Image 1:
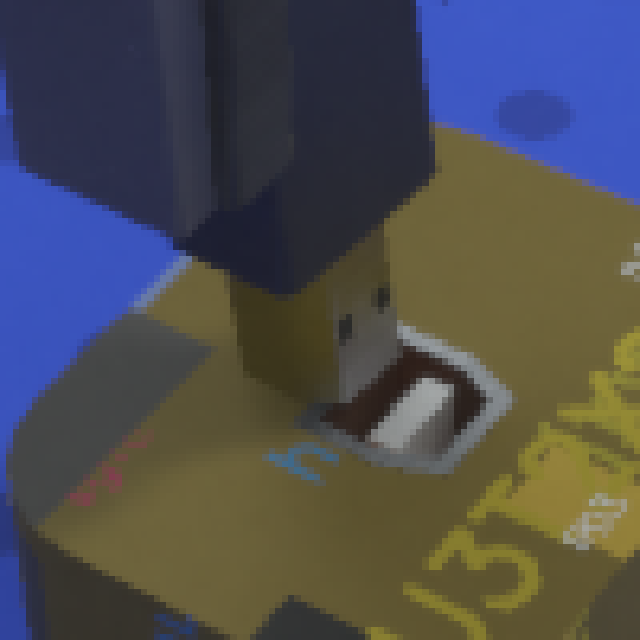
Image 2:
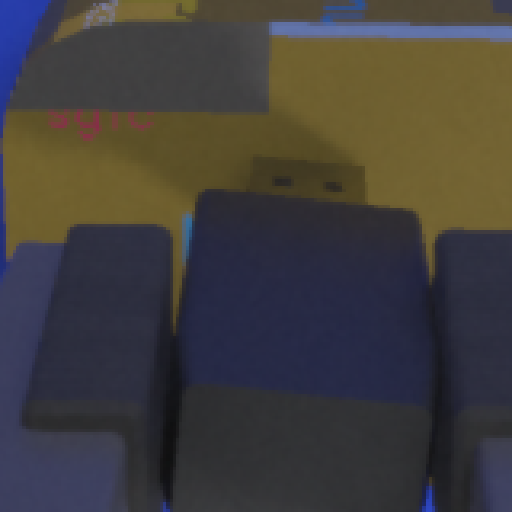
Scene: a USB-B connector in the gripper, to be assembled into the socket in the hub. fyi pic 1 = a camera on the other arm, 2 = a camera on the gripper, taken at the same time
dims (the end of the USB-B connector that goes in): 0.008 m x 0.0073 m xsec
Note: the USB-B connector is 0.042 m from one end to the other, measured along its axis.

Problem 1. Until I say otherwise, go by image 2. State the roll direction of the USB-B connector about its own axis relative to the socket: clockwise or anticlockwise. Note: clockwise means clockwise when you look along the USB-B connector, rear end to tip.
Clockwise

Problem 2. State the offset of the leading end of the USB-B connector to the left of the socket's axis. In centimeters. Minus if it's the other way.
0.02

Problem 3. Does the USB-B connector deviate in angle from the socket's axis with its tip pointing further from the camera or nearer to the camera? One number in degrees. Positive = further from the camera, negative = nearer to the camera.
7

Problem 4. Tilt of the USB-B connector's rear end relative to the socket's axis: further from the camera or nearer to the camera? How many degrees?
7° nearer

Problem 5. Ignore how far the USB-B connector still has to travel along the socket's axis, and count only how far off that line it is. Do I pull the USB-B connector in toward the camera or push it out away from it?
Push it out away from the camera, 6.0 mm.
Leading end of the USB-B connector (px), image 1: x=329, y=361
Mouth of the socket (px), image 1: x=411, y=404
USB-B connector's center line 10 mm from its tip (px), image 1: x=309, y=238
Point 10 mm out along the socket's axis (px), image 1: x=410, y=288
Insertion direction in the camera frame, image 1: [0.05, 0.70, 0.71]
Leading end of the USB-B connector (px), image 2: x=302, y=208
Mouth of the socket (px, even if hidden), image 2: x=304, y=279
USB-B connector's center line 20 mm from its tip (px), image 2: x=301, y=311
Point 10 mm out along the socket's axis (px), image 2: x=303, y=347
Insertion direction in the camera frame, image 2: [0.01, -0.38, 0.92]
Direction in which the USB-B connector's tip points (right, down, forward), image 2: [0.00, -0.27, 0.96]
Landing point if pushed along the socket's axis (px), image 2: x=302, y=204
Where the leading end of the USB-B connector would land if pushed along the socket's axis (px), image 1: x=329, y=368
